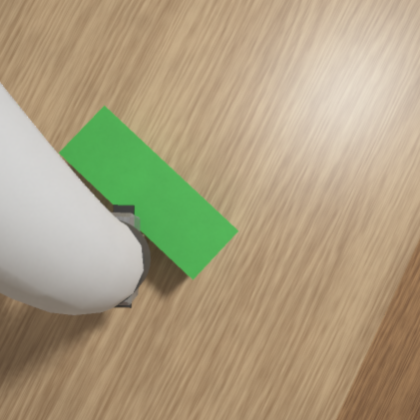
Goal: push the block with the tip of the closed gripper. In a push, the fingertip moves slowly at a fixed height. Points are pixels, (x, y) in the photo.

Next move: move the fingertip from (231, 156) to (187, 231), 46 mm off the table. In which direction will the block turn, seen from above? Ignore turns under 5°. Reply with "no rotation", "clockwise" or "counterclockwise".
clockwise
